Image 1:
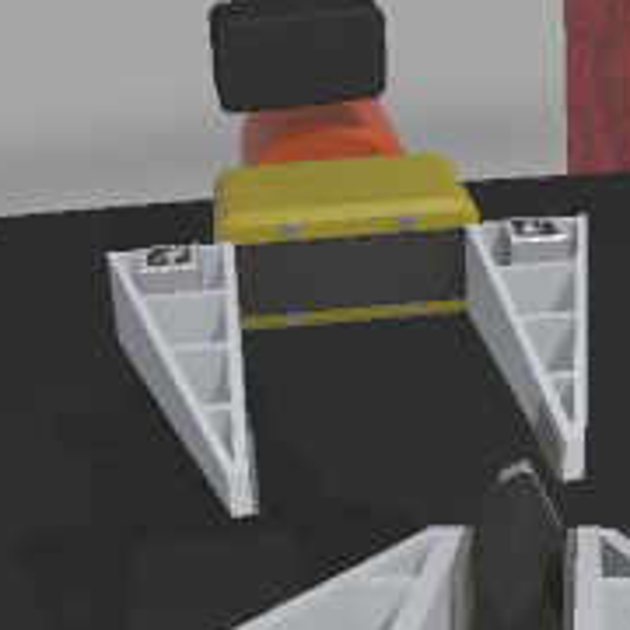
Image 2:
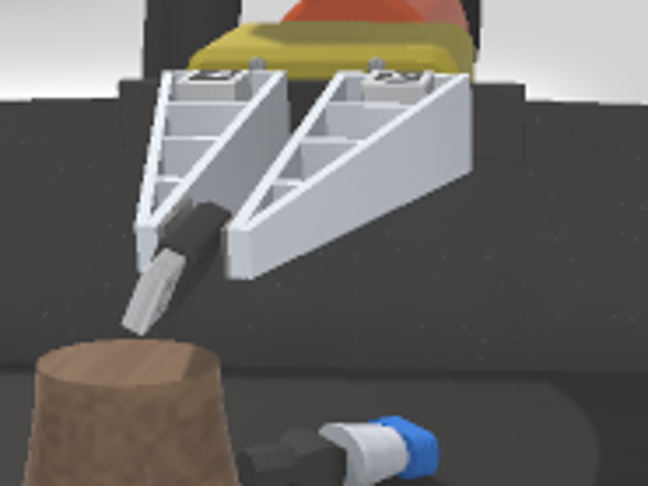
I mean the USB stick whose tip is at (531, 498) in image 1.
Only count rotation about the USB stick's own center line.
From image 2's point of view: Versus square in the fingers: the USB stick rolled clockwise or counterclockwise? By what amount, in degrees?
Clockwise, 26°
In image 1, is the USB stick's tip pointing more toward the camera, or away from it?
Away
